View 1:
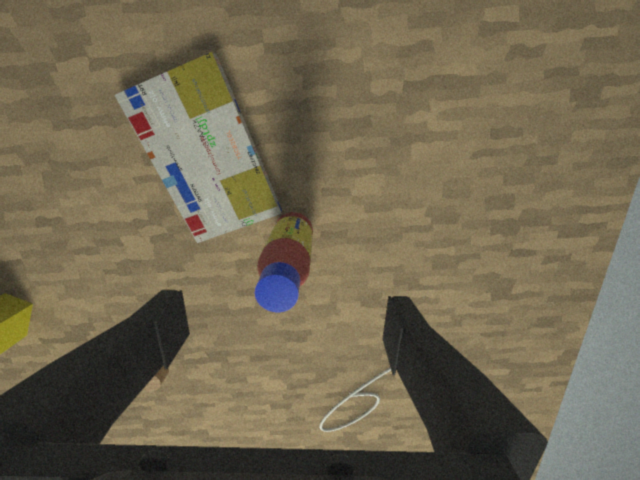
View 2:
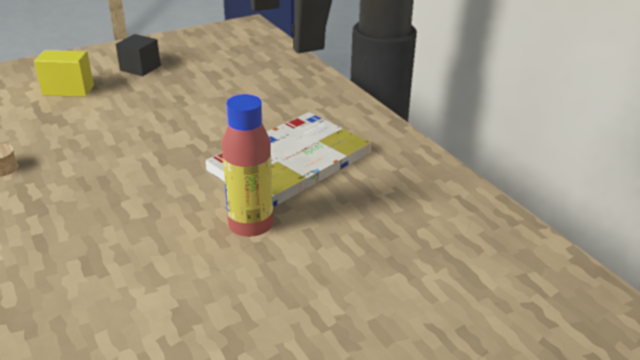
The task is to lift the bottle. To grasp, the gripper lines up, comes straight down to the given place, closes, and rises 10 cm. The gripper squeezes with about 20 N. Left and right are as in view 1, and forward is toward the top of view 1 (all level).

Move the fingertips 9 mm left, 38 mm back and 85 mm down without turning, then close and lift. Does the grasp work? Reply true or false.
true
